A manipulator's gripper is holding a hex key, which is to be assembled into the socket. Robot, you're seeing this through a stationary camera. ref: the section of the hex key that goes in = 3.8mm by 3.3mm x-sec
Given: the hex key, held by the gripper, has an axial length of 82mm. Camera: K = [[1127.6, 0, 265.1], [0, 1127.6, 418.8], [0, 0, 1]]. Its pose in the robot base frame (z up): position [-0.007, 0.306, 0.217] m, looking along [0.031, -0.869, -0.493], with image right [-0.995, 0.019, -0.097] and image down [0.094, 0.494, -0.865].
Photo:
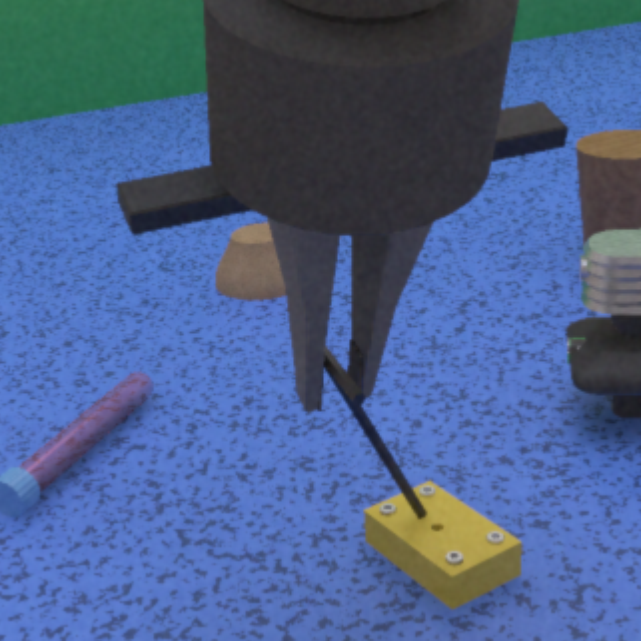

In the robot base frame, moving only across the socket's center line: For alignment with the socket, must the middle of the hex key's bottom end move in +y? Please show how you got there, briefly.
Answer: Move right ≈ 4.6 mm, along [-0.99, 0.13, 0.00]
Move away from the camera ≈ -5.2 mm, along [-0.13, -0.99, 0.00]
y: 4.6 × 0.13 + -5.2 × -0.99 = 5.7 mm
So: yes
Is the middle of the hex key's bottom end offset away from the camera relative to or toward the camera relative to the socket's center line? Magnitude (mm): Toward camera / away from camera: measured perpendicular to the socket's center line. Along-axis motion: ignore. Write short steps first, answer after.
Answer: Leading end at [421, 514], socket at [437, 526]
Gap along the axis ≈ 1.0 mm
Pushed straight in, it lands at [422, 517]
Its miss has a component of 9.7 px away from the camera
Scale that way ≈ 1.87 px/mm
Offset = 9.7 / 1.87 = 5.2 mm
So: away, 5.2 mm
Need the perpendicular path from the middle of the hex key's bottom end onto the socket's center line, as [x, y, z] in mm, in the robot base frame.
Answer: [-3.9, 5.7, 0.0]
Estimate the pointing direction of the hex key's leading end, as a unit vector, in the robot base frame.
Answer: [-0.36, -0.25, -0.90]
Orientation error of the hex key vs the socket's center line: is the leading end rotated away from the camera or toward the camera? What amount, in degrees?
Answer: away, 18°
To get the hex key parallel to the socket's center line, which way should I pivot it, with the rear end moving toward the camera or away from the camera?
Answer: away
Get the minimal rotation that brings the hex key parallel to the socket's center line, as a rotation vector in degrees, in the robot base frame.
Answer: [15, -21, 0]
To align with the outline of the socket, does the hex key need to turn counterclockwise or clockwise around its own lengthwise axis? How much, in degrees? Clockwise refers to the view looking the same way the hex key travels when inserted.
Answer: Can't tell exactly from this view: somewhere between 35° clockwise and 30° counterclockwise. I'd look again from closer, or from another side.
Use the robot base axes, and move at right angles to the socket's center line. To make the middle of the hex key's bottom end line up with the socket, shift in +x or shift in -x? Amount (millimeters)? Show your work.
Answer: Move right ≈ 4.6 mm, along [-0.99, 0.13, 0.00]
Move away from the camera ≈ -5.2 mm, along [-0.13, -0.99, 0.00]
x: 4.6 × -0.99 + -5.2 × -0.13 = -3.9 mm
So: -x, 3.9 mm
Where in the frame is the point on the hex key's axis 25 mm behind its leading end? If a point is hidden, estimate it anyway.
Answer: [392, 467]
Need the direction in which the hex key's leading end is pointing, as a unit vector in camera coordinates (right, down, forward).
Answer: [0.44, 0.62, 0.65]
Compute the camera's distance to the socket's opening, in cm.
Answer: 35.3 cm
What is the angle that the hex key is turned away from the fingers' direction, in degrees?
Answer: 26°
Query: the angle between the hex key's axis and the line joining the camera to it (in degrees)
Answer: 41°
